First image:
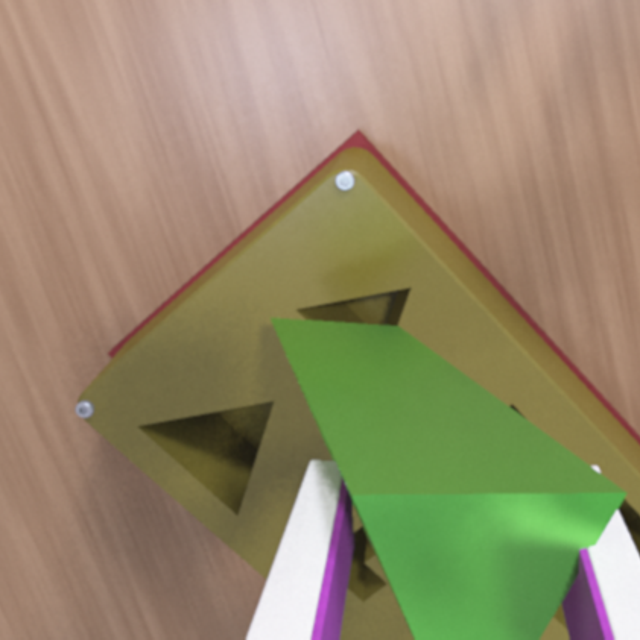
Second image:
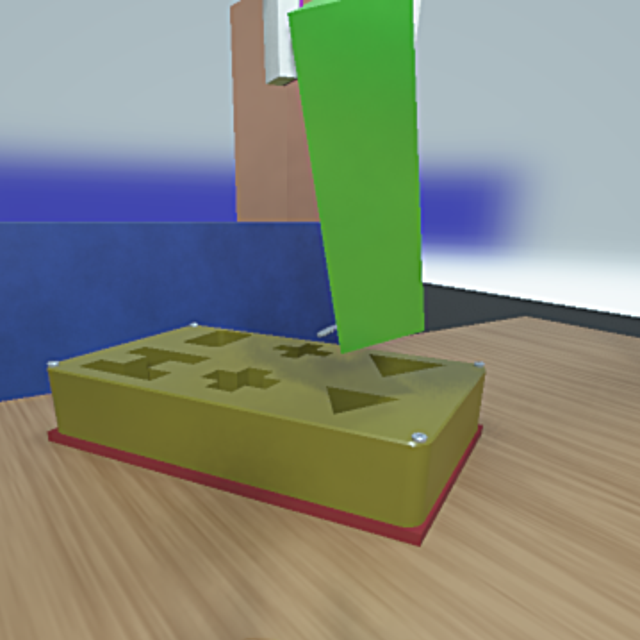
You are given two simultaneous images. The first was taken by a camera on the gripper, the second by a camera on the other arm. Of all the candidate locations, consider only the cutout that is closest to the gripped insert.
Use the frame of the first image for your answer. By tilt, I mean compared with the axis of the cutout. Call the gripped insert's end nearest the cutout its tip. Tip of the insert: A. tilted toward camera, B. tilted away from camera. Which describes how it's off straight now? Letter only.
B
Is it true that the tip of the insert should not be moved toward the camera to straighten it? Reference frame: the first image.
No
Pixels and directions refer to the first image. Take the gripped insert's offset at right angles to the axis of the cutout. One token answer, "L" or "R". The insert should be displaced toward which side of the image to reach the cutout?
R
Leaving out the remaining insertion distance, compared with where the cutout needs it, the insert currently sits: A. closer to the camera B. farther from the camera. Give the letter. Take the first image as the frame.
A
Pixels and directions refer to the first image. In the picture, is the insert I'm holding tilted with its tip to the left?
Yes
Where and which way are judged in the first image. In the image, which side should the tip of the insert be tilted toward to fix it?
Right
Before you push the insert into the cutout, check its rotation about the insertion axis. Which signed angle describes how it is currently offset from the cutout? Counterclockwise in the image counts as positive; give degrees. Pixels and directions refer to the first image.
-21°
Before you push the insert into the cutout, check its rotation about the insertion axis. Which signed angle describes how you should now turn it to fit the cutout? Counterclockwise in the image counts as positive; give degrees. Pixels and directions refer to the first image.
+21°
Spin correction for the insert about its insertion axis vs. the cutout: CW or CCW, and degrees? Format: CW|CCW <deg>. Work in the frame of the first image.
CCW 21
